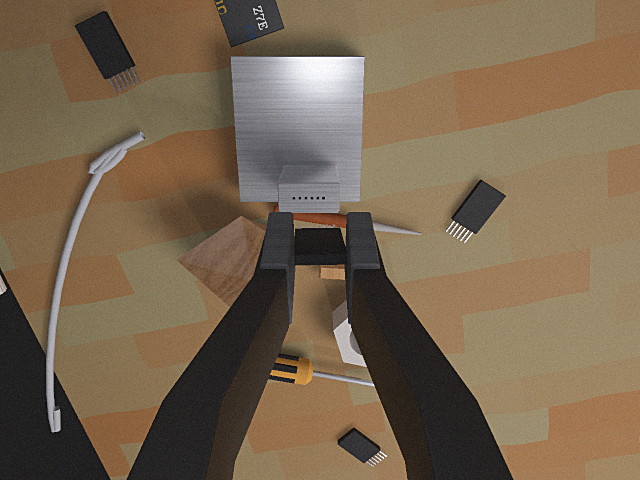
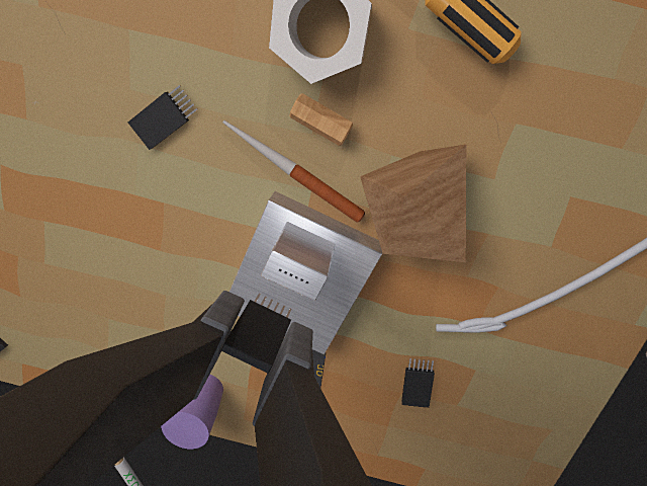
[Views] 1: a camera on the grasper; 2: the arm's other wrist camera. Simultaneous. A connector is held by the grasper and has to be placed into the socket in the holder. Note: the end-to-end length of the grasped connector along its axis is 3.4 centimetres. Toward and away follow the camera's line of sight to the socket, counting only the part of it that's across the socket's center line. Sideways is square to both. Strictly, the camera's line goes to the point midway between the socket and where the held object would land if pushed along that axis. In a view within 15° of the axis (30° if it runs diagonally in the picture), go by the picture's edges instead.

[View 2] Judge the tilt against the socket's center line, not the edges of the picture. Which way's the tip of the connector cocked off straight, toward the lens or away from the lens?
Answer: Toward

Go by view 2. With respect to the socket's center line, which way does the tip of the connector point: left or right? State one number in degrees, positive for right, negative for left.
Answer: 3

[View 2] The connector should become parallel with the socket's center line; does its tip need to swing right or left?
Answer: Left

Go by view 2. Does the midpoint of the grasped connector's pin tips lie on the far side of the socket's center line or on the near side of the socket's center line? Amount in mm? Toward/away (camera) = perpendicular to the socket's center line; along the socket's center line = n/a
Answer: Near side, 3 mm

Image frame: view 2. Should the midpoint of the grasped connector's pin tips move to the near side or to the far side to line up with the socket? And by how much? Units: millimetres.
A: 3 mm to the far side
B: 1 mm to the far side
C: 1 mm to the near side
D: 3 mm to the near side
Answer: A
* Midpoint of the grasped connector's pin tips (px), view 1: (316, 225)
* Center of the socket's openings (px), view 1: (308, 198)
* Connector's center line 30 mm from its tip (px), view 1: (320, 255)
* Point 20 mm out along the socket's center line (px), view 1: (307, 212)
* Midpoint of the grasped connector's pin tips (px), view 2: (274, 301)
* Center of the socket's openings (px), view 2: (293, 276)
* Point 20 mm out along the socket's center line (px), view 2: (285, 300)
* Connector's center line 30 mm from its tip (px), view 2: (249, 351)
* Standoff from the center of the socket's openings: 28 mm
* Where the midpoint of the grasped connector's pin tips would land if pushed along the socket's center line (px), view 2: (288, 268)
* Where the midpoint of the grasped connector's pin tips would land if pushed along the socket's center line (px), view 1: (317, 203)

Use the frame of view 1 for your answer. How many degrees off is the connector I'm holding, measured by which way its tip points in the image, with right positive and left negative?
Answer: -3°

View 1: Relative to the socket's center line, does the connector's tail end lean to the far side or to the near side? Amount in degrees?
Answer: Near side, 2 deg

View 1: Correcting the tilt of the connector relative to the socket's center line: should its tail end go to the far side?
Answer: Yes
